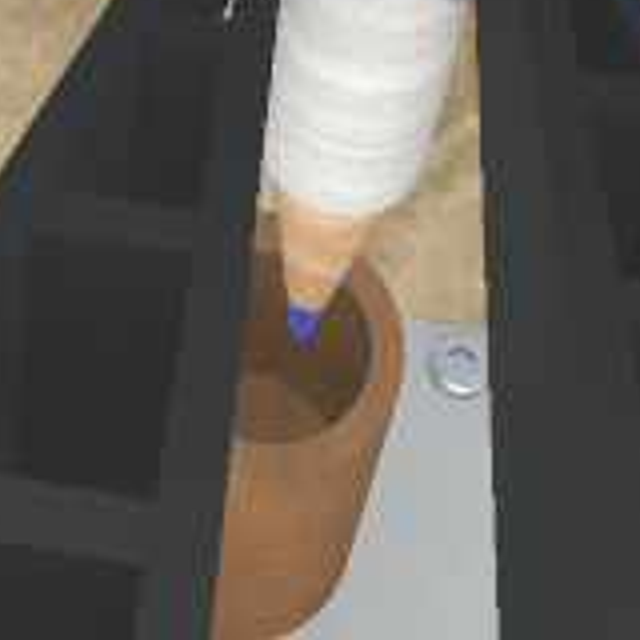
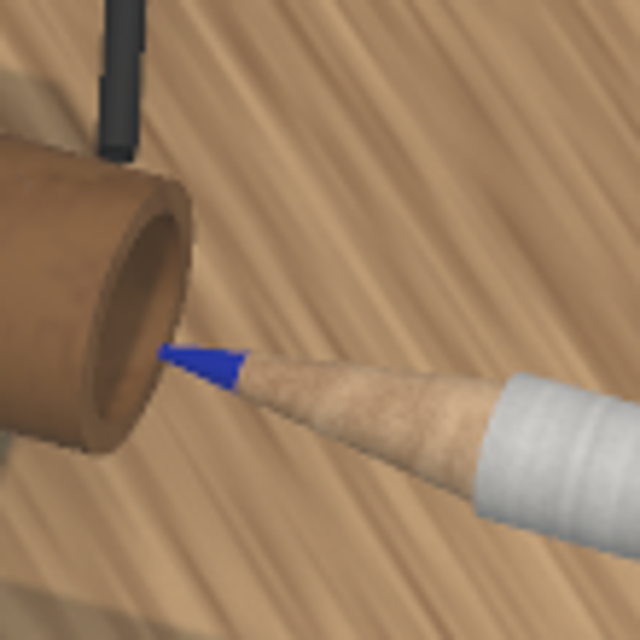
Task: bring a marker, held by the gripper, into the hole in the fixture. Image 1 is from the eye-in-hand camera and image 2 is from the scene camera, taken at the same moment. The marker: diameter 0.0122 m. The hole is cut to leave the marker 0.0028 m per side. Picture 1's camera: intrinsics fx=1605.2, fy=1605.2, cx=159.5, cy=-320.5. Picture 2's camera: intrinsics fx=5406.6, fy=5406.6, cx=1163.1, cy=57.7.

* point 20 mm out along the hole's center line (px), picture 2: (368, 380)
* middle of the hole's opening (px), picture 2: (137, 318)
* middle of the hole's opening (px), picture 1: (266, 336)
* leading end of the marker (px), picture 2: (160, 351)
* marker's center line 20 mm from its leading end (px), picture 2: (392, 415)
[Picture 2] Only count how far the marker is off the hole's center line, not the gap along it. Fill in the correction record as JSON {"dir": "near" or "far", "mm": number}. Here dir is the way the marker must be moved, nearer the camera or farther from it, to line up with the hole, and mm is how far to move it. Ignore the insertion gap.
{"dir": "far", "mm": 2}
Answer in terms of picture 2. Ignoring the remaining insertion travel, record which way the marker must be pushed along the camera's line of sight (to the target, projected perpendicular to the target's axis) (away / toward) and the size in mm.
Away, 2 mm
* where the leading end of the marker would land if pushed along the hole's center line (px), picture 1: (296, 350)
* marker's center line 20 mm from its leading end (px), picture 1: (326, 205)
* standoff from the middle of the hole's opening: 3 mm
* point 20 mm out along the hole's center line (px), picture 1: (288, 212)
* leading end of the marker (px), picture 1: (299, 332)
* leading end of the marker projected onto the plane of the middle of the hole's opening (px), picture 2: (124, 341)
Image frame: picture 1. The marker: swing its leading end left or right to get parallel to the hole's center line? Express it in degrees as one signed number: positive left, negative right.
0
